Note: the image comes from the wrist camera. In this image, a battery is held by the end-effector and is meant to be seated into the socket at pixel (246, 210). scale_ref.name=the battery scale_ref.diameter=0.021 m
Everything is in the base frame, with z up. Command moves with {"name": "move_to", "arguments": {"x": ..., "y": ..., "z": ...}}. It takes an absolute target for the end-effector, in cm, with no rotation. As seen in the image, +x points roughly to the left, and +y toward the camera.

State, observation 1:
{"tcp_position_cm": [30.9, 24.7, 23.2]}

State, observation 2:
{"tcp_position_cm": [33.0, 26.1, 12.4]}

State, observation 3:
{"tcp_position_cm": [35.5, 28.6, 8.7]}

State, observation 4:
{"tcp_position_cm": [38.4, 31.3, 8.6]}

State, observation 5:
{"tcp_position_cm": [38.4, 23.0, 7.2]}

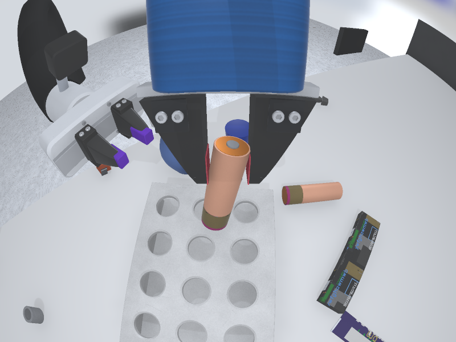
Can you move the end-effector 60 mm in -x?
{"name": "move_to", "arguments": {"x": 32.4, "y": 23.0, "z": 7.2}}

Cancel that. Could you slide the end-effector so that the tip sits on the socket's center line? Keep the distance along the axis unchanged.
{"name": "move_to", "arguments": {"x": 35.7, "y": 21.7, "z": 7.2}}

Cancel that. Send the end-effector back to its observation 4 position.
{"name": "move_to", "arguments": {"x": 38.4, "y": 31.3, "z": 8.6}}
